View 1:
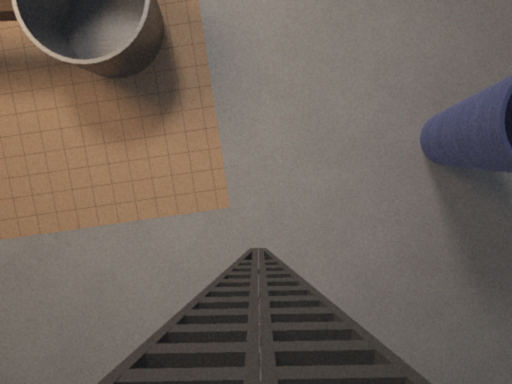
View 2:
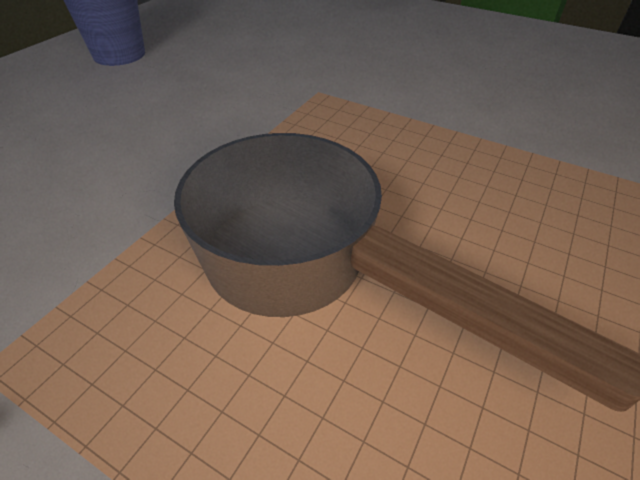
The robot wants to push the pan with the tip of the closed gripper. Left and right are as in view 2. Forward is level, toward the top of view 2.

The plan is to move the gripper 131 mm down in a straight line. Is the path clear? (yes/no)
yes
